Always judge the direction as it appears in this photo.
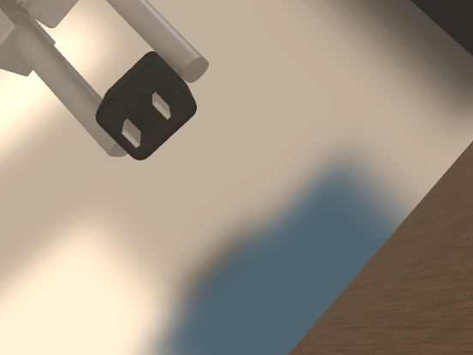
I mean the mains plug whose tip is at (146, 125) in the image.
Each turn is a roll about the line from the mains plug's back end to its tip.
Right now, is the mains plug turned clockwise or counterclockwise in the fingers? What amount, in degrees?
Clockwise, 4°

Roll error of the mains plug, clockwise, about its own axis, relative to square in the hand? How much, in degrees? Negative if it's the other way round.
4
